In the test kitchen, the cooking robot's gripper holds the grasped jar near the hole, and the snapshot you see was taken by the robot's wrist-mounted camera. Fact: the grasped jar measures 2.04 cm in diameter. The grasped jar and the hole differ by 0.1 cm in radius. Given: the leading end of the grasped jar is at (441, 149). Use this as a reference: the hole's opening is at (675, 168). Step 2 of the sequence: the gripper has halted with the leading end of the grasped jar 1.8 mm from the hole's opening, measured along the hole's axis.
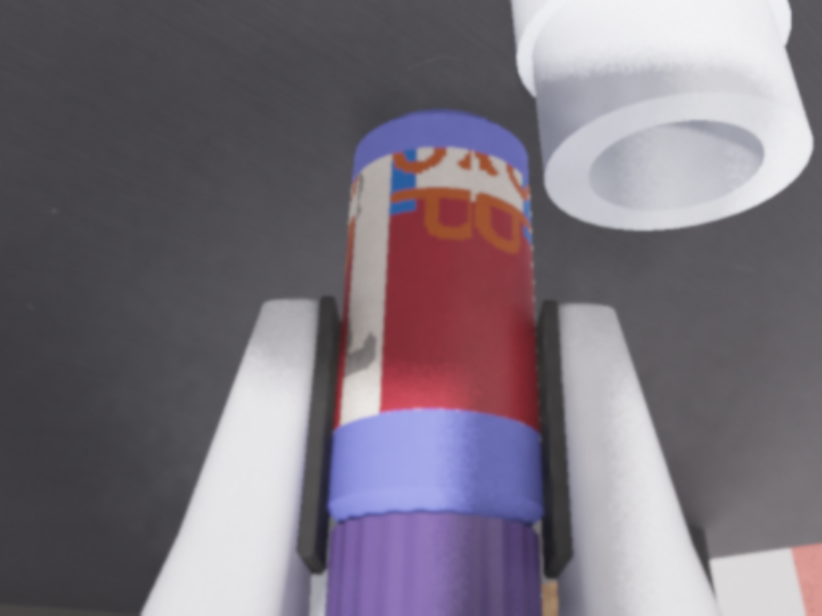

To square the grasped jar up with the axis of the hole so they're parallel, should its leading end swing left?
Yes
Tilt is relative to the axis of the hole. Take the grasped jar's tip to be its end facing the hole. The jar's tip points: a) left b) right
b
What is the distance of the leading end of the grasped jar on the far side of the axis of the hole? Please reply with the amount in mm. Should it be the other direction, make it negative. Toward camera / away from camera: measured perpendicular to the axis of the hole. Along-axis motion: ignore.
-14.1
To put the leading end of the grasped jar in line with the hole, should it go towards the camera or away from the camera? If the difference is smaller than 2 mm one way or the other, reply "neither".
Away
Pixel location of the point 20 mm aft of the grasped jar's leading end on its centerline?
(438, 305)
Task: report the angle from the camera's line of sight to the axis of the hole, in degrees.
60
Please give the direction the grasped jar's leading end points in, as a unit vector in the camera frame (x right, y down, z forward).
[0.02, -0.83, 0.56]
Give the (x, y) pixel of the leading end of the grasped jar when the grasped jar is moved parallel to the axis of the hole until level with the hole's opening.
(440, 136)
